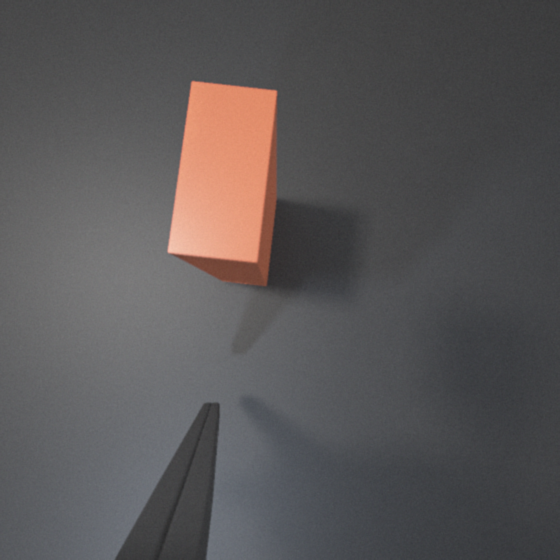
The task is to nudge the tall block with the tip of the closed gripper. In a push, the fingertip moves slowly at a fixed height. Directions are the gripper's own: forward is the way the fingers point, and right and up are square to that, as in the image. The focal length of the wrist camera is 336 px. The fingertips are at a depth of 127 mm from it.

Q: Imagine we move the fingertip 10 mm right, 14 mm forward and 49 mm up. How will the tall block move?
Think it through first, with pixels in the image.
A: The push goes from (212, 406) to (237, 271).
In the image, it goes mostly up.
The center of mass is at (241, 216). Projected to the push's height, it's at (245, 227).
The push's line passes through the center of mass.
Pushing up, through the center of mass, slides it with almost no turn.
Answer: It slides along with almost no turn.

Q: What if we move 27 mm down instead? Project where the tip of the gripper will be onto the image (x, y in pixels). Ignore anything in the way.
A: (216, 468)

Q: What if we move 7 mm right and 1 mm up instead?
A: (230, 403)
